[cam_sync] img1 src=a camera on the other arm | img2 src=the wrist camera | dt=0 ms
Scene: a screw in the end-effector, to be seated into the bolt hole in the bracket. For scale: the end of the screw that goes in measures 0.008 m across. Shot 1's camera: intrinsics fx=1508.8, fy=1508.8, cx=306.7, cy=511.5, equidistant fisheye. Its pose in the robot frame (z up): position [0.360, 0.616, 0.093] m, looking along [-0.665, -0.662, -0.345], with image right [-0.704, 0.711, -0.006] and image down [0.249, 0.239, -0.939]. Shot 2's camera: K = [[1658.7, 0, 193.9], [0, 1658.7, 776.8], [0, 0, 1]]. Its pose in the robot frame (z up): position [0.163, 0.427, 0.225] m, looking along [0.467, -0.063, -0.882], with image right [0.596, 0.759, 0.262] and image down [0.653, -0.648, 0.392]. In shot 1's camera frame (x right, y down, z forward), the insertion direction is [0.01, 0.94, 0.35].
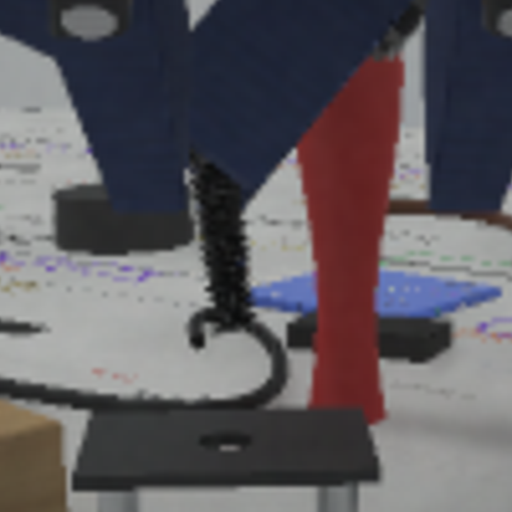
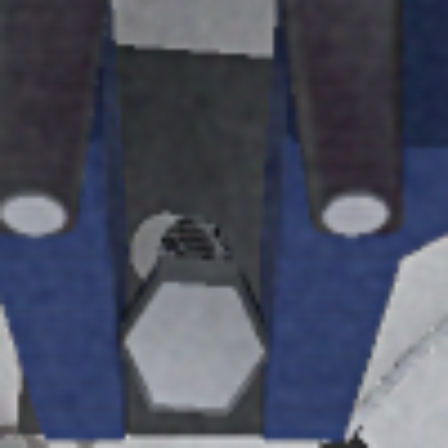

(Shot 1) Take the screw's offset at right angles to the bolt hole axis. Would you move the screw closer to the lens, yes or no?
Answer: Yes
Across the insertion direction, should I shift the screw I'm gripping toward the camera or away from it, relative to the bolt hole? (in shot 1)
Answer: I should shift it toward the camera.
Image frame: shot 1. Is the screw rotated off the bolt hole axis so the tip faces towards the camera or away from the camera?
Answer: Towards
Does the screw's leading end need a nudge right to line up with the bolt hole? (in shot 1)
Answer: No
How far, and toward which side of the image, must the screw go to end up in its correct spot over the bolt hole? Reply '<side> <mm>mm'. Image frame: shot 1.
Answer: left 1.7mm
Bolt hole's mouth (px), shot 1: [226, 440]
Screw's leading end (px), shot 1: [235, 332]
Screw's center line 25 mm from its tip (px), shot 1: [214, 168]
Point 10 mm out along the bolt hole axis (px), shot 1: [224, 377]
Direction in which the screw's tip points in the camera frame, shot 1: [0.13, 0.99, 0.10]
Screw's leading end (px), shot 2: [194, 251]
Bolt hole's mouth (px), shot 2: [165, 251]
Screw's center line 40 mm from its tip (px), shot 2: [194, 345]
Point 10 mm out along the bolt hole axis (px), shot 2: [187, 260]
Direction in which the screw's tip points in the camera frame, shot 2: [0.00, -0.49, 0.87]
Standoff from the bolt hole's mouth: 16.7 mm
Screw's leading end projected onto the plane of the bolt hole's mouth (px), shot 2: [157, 236]
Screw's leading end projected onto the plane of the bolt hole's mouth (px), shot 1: [237, 438]
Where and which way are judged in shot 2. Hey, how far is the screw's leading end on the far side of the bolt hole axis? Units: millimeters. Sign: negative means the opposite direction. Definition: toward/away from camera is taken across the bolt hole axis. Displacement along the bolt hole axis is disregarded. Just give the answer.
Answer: -1.6
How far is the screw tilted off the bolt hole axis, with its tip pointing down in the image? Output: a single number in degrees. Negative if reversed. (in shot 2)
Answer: -11
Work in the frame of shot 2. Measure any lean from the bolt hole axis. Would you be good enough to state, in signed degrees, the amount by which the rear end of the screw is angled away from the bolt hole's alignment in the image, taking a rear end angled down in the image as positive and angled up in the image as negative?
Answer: +11°
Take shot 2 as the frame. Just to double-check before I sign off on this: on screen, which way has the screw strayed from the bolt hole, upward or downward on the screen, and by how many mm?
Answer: Upward, 1.2 mm
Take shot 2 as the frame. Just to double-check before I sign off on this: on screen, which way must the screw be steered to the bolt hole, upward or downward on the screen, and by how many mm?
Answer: Downward, 1.2 mm
